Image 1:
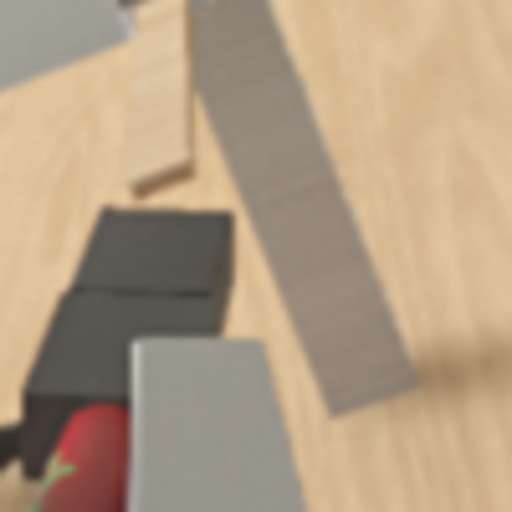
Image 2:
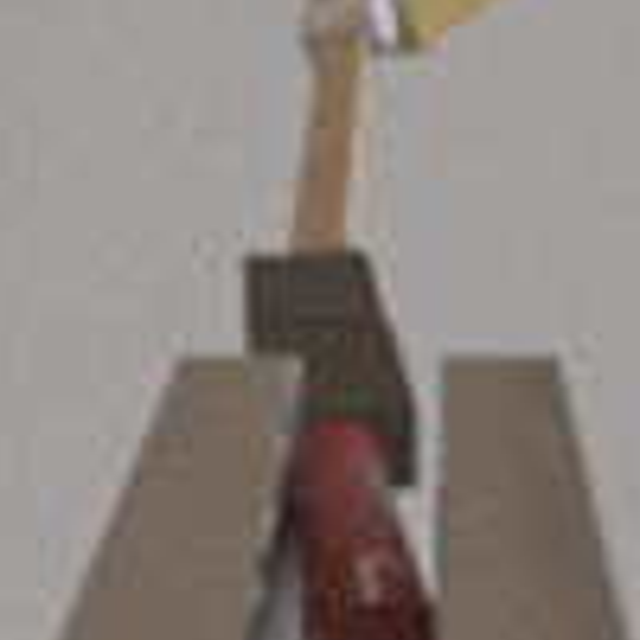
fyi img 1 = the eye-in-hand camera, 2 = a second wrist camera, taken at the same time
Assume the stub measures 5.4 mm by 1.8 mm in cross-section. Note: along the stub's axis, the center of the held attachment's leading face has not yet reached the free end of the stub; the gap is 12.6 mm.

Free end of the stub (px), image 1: [160, 182]
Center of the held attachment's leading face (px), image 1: [166, 248]
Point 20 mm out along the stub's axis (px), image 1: [159, 260]
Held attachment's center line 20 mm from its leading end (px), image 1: [134, 352]
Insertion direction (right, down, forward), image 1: [0.01, -0.35, 0.94]
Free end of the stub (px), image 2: [319, 252]
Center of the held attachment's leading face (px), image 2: [306, 290]
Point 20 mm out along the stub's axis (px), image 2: [308, 342]
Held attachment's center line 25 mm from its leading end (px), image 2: [327, 403]
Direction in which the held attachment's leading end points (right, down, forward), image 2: [-0.12, -0.35, 0.93]
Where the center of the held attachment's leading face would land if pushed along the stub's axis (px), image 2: [313, 236]
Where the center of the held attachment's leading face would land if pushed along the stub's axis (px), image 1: [167, 199]
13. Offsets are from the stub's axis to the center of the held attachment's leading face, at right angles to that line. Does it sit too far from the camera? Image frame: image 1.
Yes.
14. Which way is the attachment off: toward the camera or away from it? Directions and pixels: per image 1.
Away from the camera, 1.4 mm.
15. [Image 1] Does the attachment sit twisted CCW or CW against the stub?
It sits twisted 22.2° CW.
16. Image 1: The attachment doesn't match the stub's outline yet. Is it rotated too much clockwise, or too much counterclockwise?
It's rotated too much clockwise.
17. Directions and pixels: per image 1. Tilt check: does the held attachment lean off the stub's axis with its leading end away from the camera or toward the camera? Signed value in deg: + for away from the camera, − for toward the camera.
-2.7
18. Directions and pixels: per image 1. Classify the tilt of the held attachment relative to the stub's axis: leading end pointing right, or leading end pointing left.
Right
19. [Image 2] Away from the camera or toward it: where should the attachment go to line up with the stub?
Away from it
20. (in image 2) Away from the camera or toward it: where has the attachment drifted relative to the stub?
Toward it
